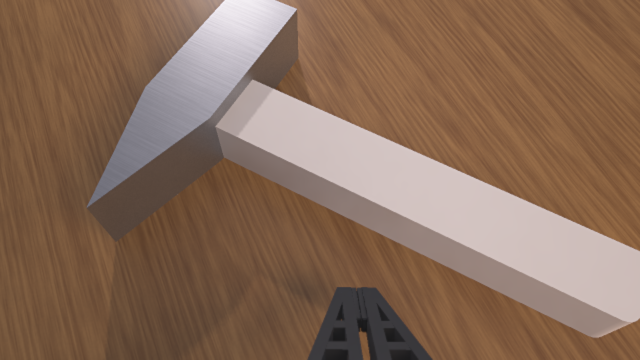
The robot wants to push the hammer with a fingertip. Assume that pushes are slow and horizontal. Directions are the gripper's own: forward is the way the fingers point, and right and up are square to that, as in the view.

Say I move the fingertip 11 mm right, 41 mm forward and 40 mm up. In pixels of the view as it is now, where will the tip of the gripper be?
[381, 139]

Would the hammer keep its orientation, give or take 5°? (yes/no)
no
